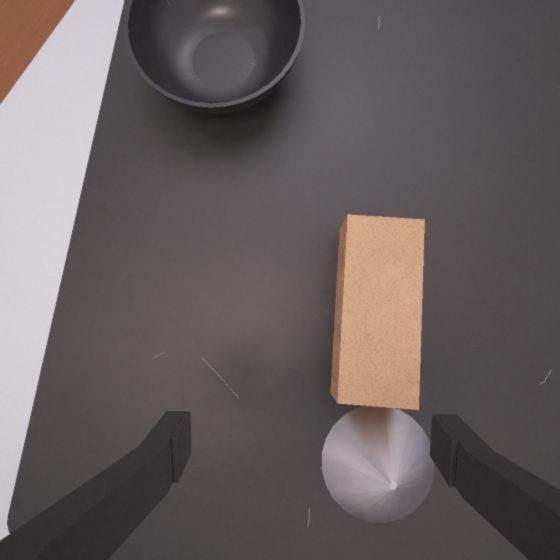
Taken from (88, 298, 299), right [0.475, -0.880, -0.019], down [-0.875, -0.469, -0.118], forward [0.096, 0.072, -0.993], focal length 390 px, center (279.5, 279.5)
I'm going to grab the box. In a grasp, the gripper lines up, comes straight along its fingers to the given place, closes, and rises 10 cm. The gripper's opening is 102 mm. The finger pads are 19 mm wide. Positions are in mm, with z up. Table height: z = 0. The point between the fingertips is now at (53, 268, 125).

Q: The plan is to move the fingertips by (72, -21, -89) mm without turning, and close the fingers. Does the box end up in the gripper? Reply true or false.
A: true

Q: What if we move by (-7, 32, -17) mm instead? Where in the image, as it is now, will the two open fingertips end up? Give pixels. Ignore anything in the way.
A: (134, 401) and (348, 403)

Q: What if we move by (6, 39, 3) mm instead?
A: (119, 375) and (357, 377)
